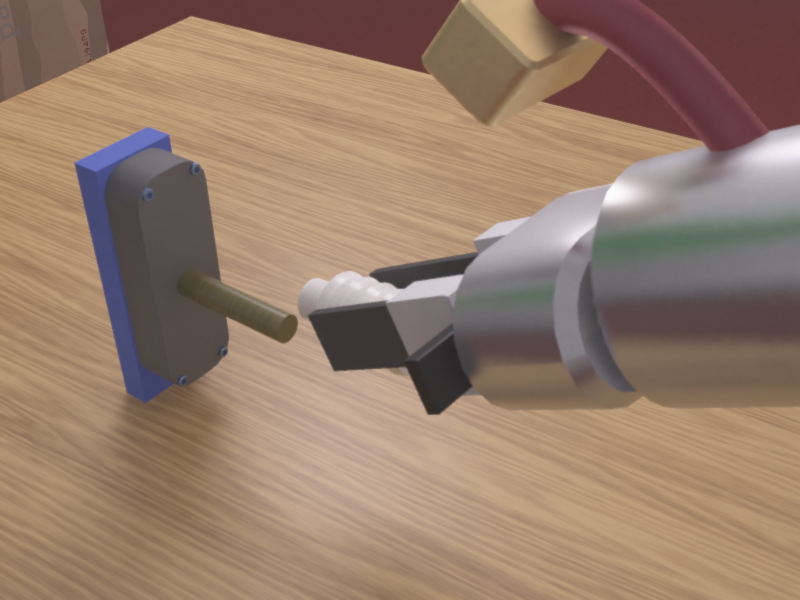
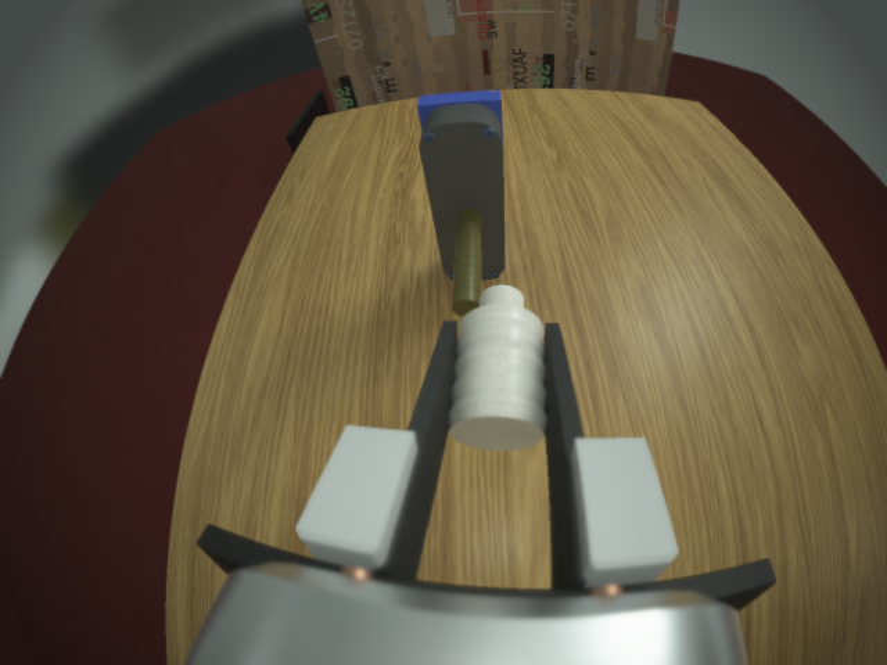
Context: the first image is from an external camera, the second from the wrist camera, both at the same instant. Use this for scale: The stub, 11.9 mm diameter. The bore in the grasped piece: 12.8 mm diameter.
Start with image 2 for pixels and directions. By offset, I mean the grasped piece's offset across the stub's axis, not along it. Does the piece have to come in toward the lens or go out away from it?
out

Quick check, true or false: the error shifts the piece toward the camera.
True

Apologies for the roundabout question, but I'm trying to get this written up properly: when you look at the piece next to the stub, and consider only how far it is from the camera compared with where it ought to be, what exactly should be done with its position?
Move it farther from the camera

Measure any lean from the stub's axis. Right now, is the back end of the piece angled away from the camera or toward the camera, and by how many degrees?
Toward the camera, 6 degrees

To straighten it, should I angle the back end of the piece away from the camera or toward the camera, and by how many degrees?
Away from the camera, 6 degrees

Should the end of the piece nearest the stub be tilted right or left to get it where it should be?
left

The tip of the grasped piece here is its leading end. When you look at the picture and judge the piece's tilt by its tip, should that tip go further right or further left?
The tip should go further left.

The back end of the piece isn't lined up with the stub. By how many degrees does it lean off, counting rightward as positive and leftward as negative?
-3°

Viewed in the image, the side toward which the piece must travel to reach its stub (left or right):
Left
